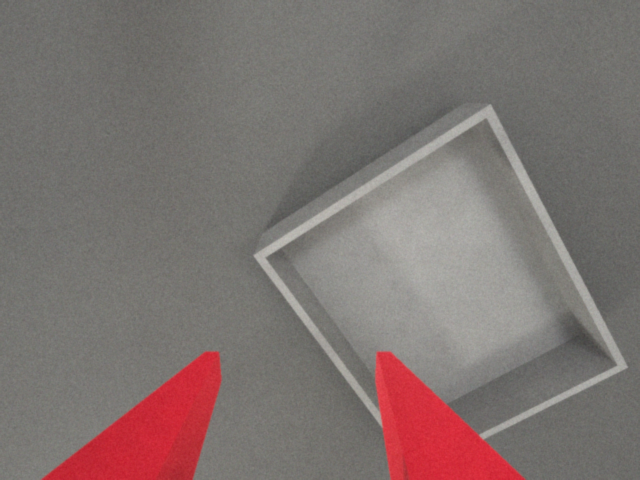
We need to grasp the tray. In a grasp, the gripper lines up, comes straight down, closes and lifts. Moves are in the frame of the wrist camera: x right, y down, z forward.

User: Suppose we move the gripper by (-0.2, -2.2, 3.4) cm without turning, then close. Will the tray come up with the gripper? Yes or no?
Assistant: No

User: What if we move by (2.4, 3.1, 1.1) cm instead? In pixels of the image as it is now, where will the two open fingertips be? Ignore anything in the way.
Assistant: (283, 430) and (429, 430)

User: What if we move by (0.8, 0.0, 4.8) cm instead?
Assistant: (256, 339) and (379, 339)
